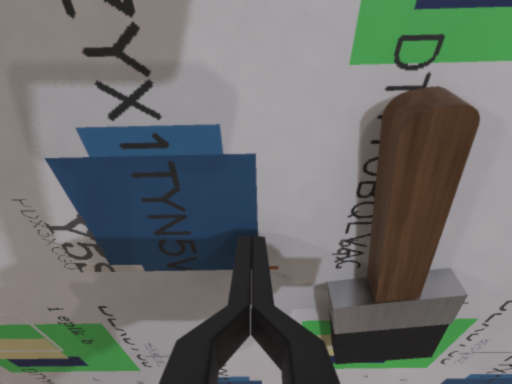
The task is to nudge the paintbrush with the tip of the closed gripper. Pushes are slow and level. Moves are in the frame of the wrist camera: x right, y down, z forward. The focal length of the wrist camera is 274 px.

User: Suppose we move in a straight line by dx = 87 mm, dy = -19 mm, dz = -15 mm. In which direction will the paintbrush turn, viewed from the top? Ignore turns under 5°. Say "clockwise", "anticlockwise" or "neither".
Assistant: clockwise

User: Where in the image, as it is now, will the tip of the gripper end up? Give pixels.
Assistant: (510, 209)

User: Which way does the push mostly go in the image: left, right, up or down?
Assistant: right

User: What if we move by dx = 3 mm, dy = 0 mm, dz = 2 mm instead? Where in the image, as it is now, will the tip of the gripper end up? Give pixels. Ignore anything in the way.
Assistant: (258, 254)
